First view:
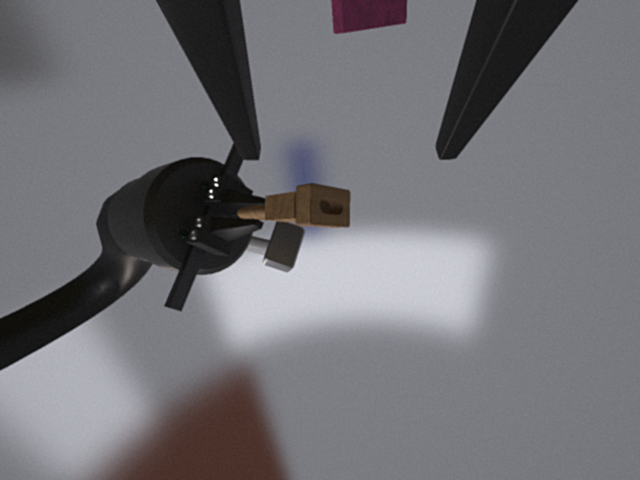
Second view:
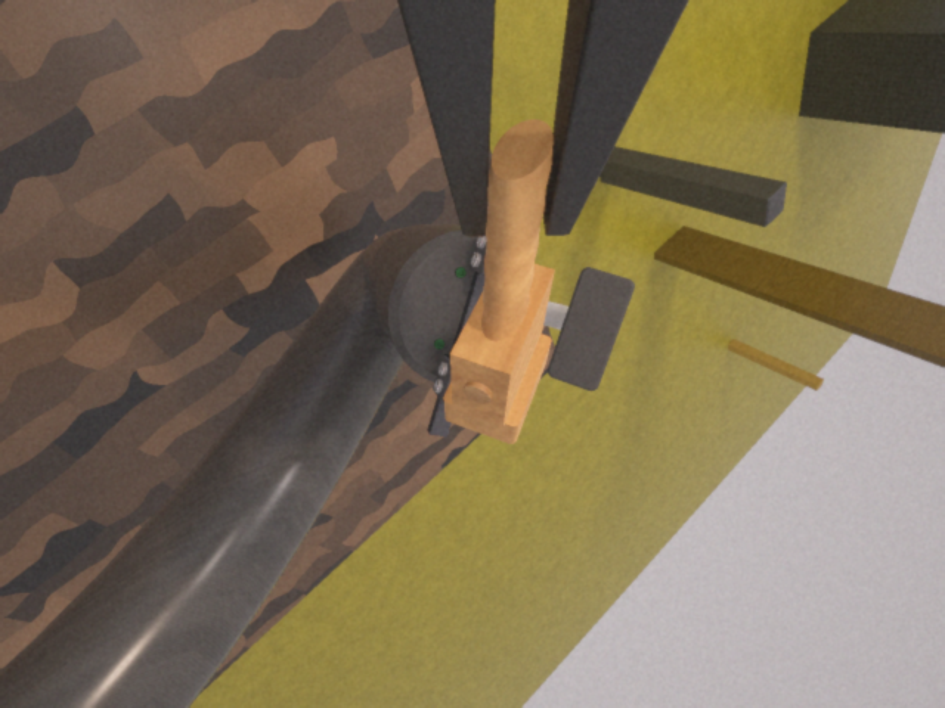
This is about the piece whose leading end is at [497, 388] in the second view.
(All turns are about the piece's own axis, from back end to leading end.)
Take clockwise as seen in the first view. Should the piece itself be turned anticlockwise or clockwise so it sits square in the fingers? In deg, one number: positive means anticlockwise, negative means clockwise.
-22
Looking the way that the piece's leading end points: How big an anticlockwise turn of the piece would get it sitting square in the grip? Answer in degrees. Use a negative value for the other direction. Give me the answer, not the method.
22
